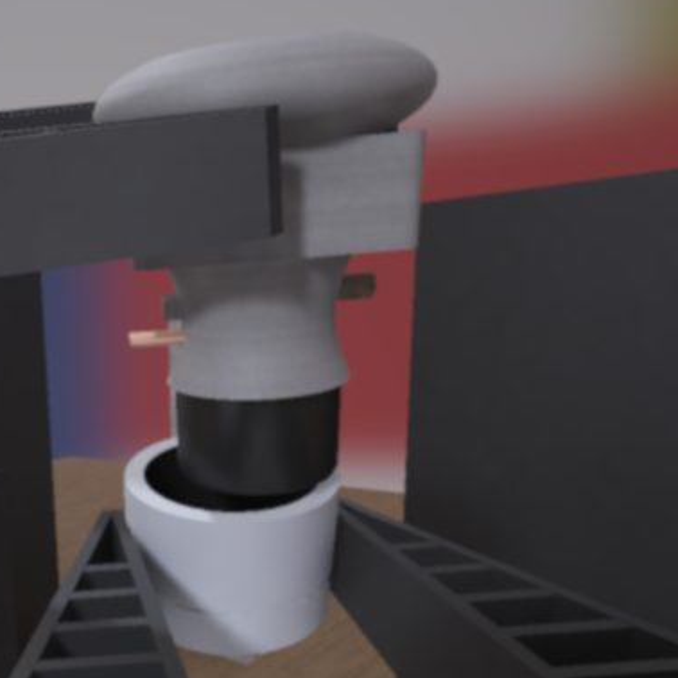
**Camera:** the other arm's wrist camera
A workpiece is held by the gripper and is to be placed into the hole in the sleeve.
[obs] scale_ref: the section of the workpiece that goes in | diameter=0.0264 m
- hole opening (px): (229, 472)
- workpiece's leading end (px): (256, 468)
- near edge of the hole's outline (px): (226, 512)
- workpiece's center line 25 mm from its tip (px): (256, 319)
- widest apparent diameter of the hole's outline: 176 px
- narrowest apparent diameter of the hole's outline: 74 px
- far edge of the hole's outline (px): (232, 438)
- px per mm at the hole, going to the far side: 2.5
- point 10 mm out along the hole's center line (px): (231, 418)
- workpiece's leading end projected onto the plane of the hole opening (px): (256, 476)
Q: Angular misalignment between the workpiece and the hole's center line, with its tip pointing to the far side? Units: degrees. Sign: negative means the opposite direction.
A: -6
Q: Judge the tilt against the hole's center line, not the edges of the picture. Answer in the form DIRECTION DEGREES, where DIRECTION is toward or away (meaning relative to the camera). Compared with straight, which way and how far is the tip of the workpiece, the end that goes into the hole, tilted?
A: toward 6
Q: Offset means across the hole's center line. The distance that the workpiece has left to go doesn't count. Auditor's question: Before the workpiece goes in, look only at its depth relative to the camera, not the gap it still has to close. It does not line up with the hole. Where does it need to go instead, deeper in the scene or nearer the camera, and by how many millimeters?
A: Deeper in the scene, 2 mm
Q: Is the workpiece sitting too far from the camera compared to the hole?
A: No
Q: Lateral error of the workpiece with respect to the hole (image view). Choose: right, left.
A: Right
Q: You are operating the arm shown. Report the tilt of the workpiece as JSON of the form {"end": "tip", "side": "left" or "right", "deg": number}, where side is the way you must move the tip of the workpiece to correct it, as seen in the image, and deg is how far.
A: {"end": "tip", "side": "left", "deg": 2}
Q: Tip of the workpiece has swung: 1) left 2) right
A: 2
